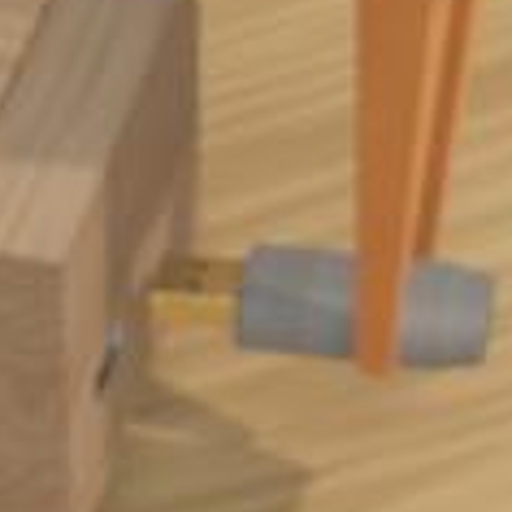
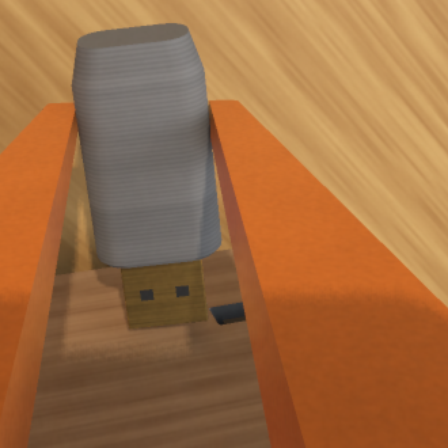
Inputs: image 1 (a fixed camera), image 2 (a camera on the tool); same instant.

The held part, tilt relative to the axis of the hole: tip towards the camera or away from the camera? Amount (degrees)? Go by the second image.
away, 2°
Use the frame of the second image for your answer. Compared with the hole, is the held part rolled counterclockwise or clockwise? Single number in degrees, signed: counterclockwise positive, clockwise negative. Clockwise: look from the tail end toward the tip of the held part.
-14
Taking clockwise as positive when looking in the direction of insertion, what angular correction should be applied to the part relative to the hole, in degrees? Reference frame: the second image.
-14°
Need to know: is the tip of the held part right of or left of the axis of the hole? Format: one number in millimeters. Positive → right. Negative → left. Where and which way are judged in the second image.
-13
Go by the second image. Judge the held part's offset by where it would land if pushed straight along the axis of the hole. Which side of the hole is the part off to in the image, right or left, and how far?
Left, 13 mm
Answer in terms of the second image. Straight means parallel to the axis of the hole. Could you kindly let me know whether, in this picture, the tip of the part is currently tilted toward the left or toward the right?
The tip is tilted toward the right.
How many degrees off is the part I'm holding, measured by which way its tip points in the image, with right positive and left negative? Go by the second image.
6°
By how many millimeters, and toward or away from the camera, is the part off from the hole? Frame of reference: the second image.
6 mm toward the camera.
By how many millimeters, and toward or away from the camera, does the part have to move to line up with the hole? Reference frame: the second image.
6 mm away from the camera.
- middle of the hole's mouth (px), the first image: (108, 363)
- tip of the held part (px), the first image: (155, 285)
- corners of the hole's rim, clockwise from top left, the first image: (120, 318), (121, 345), (95, 408), (94, 381)
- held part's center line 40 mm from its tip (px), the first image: (451, 316)
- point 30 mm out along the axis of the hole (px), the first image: (327, 404)
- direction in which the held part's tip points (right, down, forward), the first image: [-0.98, -0.11, 0.19]
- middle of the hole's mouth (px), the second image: (250, 310)
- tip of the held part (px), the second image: (168, 316)
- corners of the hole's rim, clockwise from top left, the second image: (208, 307), (280, 295), (293, 312), (218, 325)
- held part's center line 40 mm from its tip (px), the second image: (137, 70)
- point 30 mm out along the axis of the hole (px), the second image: (254, 133)
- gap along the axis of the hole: 3 mm
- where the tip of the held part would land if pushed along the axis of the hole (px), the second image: (168, 331)
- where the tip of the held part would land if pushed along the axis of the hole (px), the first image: (137, 282)
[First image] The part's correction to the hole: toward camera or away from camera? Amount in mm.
Toward camera, 9 mm.
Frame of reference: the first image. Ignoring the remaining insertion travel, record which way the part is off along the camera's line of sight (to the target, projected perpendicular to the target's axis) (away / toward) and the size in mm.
Away, 9 mm
